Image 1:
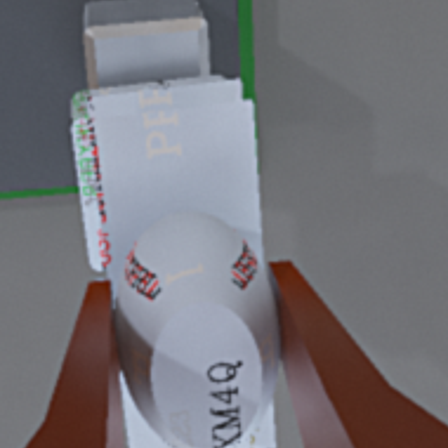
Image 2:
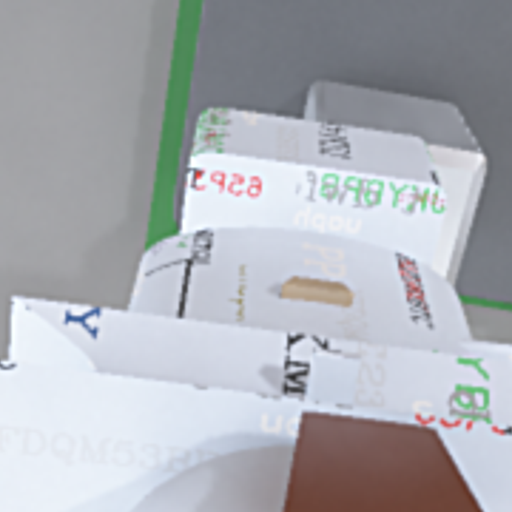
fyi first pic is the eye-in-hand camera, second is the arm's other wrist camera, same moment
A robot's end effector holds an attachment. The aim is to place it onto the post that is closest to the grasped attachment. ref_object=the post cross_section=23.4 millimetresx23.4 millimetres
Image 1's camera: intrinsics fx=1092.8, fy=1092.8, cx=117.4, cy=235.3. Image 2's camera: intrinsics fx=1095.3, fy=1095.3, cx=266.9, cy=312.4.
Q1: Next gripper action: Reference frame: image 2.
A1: Shift the attachment 12 mm right and 4 mm away from the camera. Then push it straight on.
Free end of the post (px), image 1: (149, 85)
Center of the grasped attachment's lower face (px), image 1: (156, 156)
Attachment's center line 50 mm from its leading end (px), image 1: (181, 265)
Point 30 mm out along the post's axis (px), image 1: (158, 133)
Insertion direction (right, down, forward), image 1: [-0.02, -0.39, 0.92]
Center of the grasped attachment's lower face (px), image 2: (297, 228)
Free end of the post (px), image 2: (386, 226)
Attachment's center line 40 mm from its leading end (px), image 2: (306, 387)
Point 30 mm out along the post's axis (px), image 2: (412, 326)
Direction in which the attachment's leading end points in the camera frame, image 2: [0.00, -0.46, 0.89]
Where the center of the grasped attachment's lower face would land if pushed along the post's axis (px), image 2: (296, 212)
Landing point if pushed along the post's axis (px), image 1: (154, 147)
